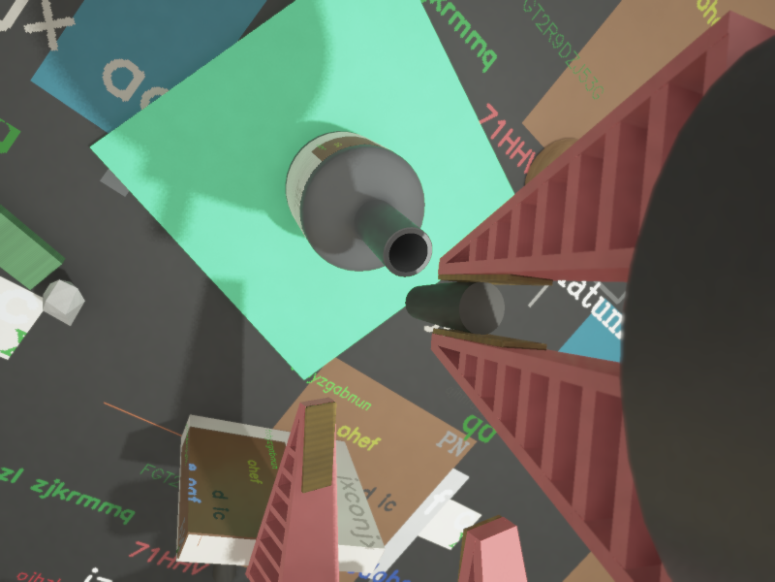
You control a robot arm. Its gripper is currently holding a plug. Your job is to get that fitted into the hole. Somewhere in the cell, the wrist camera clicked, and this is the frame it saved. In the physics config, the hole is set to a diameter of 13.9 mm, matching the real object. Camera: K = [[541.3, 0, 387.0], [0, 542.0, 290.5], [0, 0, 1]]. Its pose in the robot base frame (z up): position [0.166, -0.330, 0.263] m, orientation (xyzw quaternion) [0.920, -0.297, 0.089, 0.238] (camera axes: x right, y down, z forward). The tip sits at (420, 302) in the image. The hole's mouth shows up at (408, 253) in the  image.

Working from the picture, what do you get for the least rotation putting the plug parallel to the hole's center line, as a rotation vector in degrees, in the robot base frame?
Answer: [14, -16, 0]

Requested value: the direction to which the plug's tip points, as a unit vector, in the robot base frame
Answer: [-0.28, -0.24, -0.93]

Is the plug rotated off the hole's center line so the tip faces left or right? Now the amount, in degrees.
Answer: 6° left

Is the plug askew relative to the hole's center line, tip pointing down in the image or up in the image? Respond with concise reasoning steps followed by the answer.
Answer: Tip at (420, 302)
30 mm back along its center line: (467, 307)
If it were straight, that would be at (458, 345)
The difference has a component of 33.4 px up in the image
At about 3.17 px/mm, that's 33.4 / 3.17 = 10.5 mm
Its tail end leans asin(10.5 / 30) = 20° that way, so its tip points down in the image
So: Down

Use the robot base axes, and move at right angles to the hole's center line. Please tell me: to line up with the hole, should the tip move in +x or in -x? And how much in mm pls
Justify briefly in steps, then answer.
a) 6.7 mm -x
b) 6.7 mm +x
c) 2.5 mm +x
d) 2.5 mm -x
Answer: Move right ≈ -1.0 mm, along [0.85, -0.53, 0.00]
Move down in the image ≈ -14.2 mm, along [-0.53, -0.85, 0.00]
x: -1.0 × 0.85 + -14.2 × -0.53 = 6.7 mm
So: b

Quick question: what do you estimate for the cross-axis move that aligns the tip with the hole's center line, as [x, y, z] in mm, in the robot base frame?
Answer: [6.7, 12.6, 0.0]

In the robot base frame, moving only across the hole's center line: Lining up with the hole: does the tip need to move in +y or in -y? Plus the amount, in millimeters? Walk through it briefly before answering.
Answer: Move right ≈ -1.0 mm, along [0.85, -0.53, 0.00]
Move down in the image ≈ -14.2 mm, along [-0.53, -0.85, 0.00]
y: -1.0 × -0.53 + -14.2 × -0.85 = 12.6 mm
So: 12.6 mm +y

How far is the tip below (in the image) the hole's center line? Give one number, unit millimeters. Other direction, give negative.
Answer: 14.2

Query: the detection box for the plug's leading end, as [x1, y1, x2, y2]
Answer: [405, 285, 435, 319]

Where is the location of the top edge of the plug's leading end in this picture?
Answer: (417, 285)

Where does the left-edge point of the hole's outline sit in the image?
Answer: (389, 255)

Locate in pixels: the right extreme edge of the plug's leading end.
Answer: (435, 300)

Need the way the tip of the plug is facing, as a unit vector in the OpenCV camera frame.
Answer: [-0.39, -0.02, 0.92]

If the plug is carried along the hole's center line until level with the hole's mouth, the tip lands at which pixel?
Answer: (410, 291)

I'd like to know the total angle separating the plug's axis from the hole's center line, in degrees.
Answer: 22
